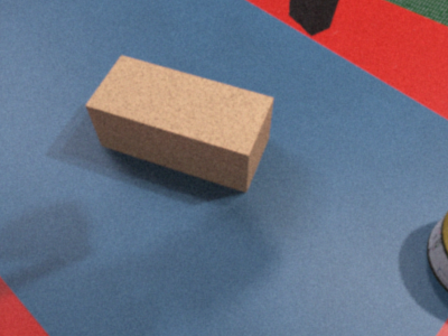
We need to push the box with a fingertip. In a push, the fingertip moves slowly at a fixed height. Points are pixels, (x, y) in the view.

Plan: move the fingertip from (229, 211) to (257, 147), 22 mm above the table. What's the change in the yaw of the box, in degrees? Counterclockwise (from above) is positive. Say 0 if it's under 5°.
27
